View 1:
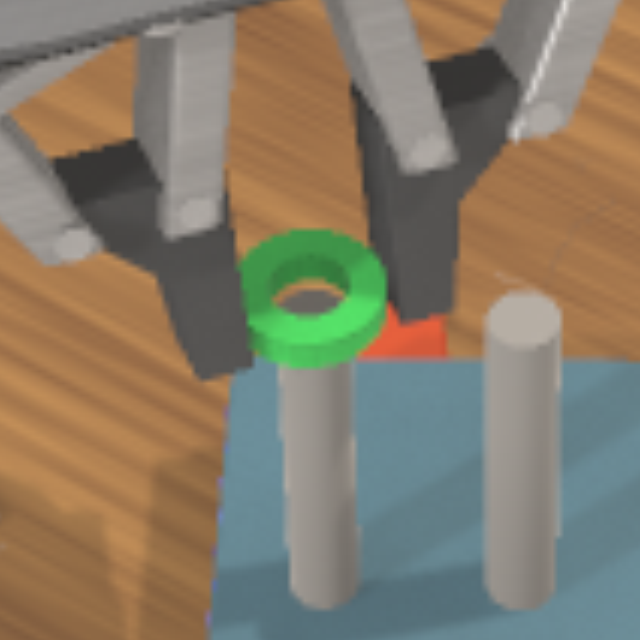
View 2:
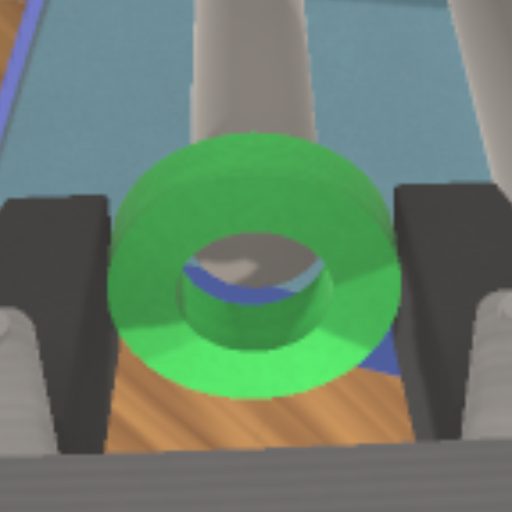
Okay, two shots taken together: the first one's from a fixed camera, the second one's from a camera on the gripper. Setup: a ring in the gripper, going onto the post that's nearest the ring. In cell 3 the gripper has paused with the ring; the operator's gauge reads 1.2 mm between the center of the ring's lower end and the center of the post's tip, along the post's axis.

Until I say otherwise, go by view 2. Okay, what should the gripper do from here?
It's lined up and straight, so push it straight on.
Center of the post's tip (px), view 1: (313, 317)
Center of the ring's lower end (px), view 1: (310, 311)
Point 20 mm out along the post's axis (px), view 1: (308, 208)
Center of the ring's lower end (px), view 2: (252, 247)
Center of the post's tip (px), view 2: (257, 235)
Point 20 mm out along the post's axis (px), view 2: (265, 453)
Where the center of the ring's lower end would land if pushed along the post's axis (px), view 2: (252, 236)
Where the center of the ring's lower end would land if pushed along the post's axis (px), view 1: (310, 317)
